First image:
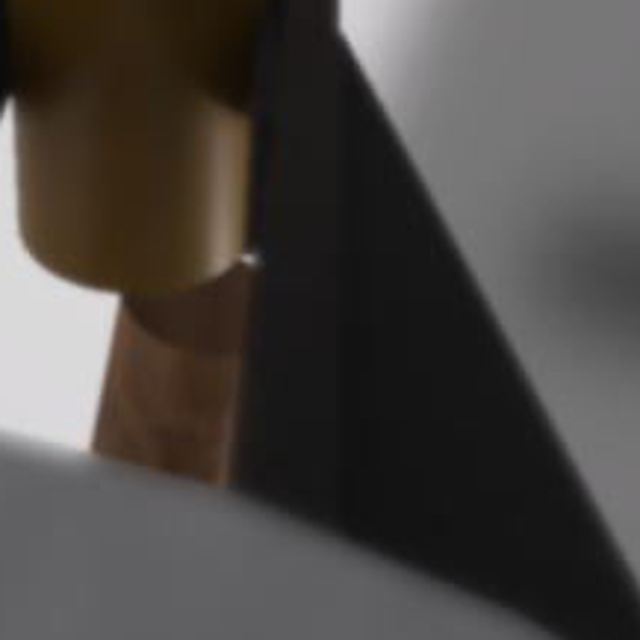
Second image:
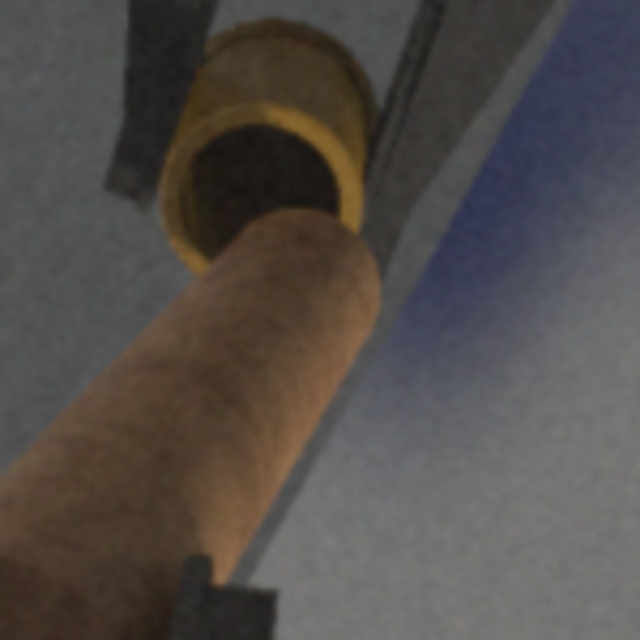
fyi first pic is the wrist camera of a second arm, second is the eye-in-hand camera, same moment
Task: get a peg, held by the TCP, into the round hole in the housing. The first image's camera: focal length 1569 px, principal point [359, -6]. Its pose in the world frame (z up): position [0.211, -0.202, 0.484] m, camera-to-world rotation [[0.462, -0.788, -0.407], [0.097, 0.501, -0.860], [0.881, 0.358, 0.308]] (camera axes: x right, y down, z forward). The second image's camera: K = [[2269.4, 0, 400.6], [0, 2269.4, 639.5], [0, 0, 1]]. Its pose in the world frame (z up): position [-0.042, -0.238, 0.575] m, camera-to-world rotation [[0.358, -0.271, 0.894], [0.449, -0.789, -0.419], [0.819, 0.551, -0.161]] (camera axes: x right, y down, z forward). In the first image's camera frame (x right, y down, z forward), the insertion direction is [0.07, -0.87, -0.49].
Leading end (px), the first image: [206, 299]
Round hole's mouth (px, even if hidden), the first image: [138, 221]
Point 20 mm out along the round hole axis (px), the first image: [137, 417]
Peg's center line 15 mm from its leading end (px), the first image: [174, 443]
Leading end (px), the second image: [300, 289]
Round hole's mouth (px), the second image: [260, 204]
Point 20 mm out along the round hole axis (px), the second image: [247, 277]
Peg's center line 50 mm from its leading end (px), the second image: [178, 448]
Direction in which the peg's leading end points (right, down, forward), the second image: [0.12, -0.35, 0.93]
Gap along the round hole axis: 9.7 mm
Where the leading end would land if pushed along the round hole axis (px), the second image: [304, 253]
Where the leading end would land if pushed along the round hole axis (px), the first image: [209, 202]

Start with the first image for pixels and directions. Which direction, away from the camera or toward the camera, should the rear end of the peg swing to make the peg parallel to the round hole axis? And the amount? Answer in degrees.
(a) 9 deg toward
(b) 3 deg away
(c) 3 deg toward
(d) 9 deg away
b

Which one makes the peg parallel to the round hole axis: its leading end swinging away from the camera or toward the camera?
Toward

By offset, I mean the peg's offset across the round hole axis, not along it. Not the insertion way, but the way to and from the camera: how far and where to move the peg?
2.4 mm closer to the camera

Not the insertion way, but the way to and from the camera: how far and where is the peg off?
2.4 mm too far from the camera

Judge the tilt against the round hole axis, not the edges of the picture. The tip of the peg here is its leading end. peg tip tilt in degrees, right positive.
9

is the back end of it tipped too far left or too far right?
left
